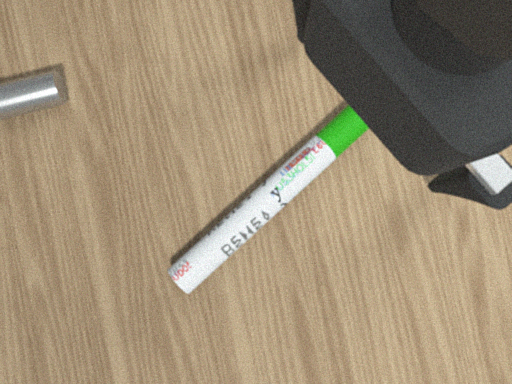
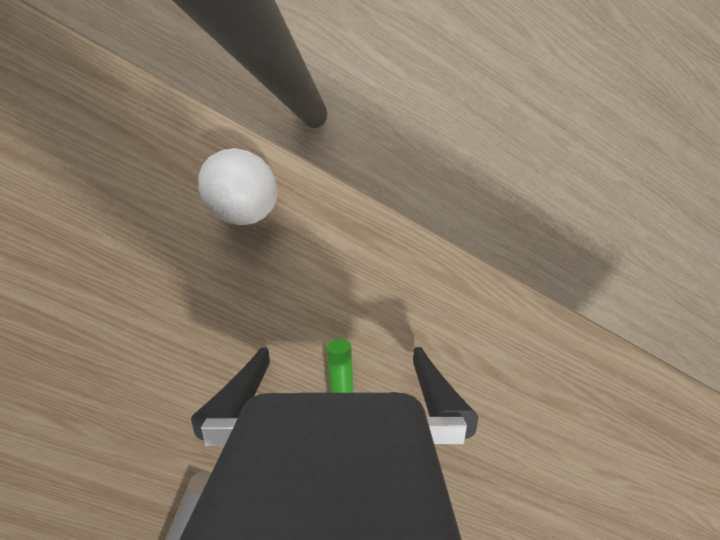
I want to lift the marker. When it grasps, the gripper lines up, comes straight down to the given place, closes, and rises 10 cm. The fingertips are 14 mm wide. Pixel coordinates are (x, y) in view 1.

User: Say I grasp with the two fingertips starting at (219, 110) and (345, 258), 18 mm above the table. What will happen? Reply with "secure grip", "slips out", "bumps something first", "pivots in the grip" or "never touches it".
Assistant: never touches it
